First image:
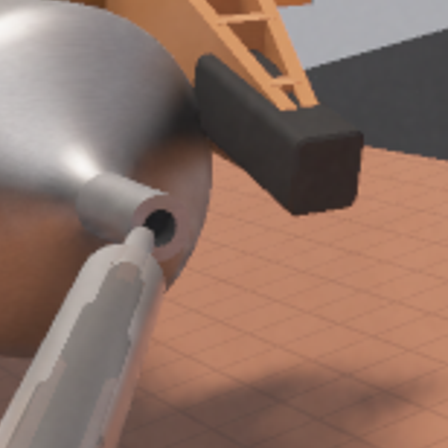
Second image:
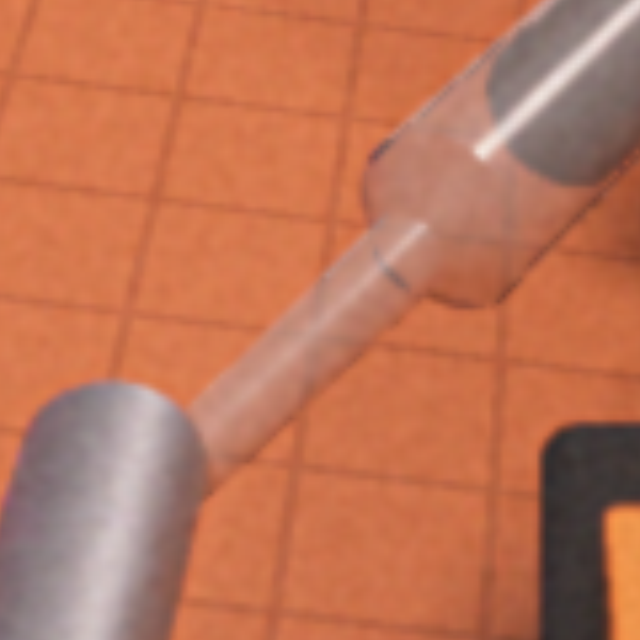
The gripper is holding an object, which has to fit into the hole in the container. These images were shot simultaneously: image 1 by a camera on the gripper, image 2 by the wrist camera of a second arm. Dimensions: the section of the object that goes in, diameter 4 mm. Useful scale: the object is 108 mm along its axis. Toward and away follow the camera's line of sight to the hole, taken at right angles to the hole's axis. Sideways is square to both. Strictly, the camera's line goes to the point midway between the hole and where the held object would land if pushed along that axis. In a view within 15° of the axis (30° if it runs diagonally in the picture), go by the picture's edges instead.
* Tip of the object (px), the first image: (141, 240)
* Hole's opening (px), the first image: (159, 228)
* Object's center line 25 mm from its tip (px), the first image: (116, 299)
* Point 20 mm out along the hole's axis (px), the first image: (228, 258)
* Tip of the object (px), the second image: (184, 467)
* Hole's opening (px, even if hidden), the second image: (114, 461)
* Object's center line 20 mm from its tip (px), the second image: (435, 227)
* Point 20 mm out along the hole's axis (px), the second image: (188, 183)
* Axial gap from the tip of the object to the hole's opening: 0.9 mm
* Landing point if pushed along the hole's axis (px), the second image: (180, 481)
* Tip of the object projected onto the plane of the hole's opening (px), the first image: (138, 239)
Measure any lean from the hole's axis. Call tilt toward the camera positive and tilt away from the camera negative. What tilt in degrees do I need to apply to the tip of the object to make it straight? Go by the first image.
+23°
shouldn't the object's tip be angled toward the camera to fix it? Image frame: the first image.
yes
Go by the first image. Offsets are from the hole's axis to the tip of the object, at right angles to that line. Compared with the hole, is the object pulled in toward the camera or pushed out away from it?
Pulled in
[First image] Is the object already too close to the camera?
Yes
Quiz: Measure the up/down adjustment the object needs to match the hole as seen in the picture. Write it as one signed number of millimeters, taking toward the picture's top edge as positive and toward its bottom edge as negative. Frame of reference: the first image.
+2.2 mm
